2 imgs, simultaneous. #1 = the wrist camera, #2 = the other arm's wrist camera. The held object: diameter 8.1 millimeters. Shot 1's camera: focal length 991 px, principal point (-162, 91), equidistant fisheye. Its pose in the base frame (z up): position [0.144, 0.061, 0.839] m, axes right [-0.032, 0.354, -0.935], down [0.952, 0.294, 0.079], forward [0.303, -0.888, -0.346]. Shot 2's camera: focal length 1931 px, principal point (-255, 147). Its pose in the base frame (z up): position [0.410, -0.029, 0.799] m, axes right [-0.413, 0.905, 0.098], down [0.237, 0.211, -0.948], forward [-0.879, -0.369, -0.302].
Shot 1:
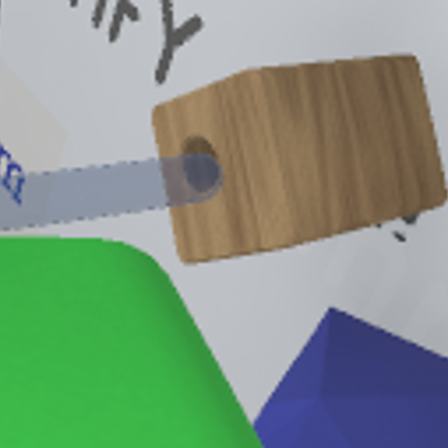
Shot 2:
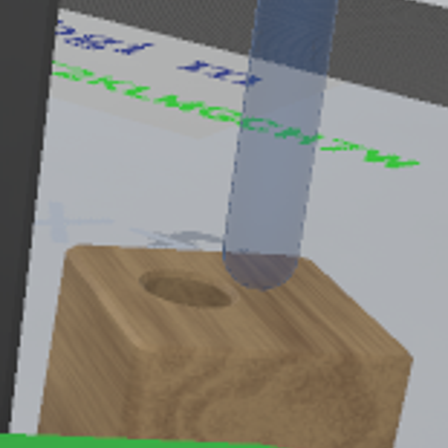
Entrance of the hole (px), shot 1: (197, 165)
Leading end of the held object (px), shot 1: (217, 175)
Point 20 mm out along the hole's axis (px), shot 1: (106, 179)
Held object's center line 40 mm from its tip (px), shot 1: (11, 202)
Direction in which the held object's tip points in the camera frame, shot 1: [0.95, -0.06, 0.31]
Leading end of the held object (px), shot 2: (255, 287)
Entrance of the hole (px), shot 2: (189, 288)
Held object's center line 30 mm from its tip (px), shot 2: (294, 22)
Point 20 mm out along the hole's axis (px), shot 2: (219, 117)
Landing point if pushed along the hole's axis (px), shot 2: (252, 300)
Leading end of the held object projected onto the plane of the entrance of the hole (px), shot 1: (223, 174)

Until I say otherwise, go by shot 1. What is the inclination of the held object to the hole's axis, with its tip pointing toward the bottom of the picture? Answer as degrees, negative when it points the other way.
1

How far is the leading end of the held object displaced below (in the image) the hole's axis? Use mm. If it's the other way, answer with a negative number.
2.2

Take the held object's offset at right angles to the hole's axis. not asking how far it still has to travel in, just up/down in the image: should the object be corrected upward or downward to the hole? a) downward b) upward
b

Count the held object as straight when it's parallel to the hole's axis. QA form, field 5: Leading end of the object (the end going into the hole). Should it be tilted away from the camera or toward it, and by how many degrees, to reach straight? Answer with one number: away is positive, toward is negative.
2°

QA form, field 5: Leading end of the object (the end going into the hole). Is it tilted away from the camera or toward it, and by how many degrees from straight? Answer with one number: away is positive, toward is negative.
-2°

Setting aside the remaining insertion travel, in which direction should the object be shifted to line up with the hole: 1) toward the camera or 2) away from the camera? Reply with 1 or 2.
2

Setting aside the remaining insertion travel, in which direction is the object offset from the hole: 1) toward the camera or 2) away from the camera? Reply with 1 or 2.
1
